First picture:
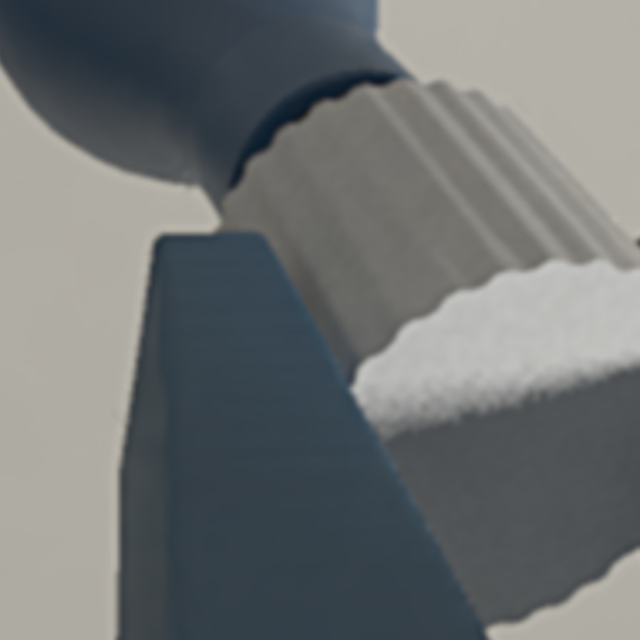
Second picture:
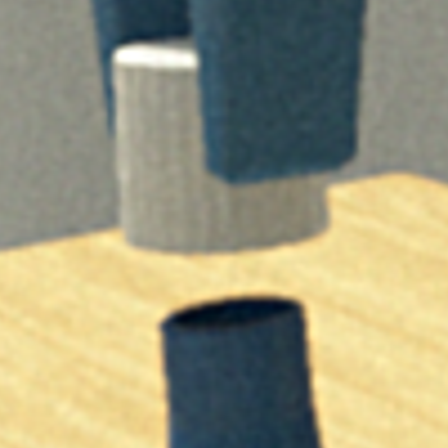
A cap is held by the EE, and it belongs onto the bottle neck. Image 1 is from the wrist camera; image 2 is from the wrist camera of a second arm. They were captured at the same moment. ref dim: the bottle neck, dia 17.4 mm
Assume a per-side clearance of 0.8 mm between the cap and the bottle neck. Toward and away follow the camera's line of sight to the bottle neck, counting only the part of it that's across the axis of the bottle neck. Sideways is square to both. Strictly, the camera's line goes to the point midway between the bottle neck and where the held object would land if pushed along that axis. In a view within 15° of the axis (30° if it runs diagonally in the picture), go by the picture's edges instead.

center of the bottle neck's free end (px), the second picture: (232, 312)
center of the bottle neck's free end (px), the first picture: (349, 192)
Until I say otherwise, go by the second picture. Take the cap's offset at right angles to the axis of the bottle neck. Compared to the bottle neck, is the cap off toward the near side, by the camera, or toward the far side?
Toward the near side, 1 mm.
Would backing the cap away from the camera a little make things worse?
No
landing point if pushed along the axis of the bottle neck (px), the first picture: (338, 192)
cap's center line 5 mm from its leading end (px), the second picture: (225, 189)
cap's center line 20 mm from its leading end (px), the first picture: (506, 449)
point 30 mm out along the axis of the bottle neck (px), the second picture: (207, 55)
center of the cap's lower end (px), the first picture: (386, 256)
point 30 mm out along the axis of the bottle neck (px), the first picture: (534, 440)
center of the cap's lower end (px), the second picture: (227, 233)
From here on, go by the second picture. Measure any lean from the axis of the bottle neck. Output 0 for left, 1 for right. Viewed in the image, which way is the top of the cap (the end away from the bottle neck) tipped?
1
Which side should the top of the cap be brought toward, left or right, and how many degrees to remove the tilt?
Left, 3°
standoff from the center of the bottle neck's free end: 9 mm
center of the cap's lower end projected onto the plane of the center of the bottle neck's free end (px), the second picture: (235, 313)
